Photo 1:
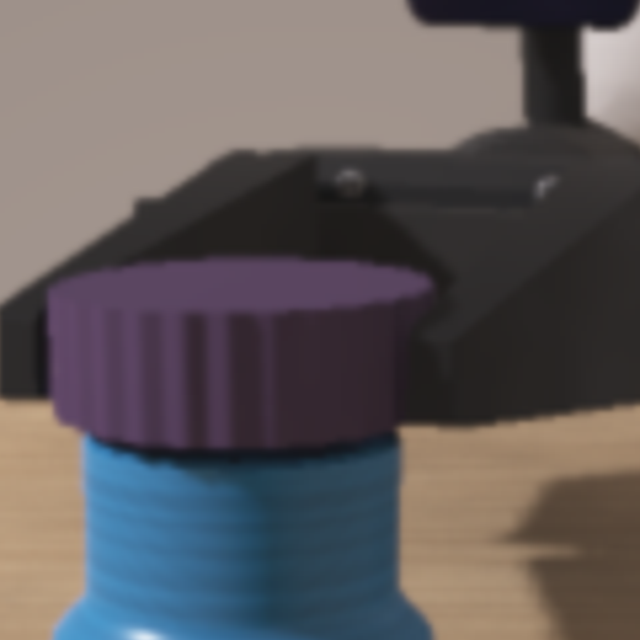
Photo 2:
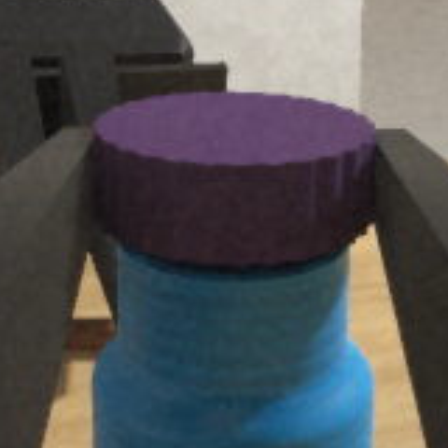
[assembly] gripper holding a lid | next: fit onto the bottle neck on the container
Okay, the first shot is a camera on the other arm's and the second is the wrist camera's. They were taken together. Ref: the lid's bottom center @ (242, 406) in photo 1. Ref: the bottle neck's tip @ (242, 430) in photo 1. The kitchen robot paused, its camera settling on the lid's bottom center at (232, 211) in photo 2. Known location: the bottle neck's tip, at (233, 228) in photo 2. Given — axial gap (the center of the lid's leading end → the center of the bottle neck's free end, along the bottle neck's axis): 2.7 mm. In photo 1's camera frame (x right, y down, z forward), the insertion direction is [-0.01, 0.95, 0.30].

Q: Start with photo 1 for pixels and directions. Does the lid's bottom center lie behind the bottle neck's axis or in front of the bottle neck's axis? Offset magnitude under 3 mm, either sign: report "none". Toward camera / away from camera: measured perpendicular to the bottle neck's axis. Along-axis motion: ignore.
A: none
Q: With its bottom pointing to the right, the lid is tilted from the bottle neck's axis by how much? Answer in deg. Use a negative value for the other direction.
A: 1
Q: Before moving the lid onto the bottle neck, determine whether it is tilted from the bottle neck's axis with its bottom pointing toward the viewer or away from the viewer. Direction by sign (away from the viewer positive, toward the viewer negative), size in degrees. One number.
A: 1
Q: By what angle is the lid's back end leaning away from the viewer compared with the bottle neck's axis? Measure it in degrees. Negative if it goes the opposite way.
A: -1
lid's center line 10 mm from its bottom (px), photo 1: (241, 319)
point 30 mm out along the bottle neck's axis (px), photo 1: (241, 166)
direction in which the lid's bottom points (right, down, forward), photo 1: [0.01, 0.95, 0.32]
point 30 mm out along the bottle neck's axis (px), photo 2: (234, 40)
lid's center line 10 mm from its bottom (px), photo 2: (233, 149)
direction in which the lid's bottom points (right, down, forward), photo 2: [-0.01, 0.98, 0.18]
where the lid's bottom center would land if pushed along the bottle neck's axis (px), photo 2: (232, 228)
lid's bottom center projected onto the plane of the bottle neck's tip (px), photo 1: (243, 429)
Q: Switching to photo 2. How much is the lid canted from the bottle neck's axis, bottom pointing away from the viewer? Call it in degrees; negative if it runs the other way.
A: -1
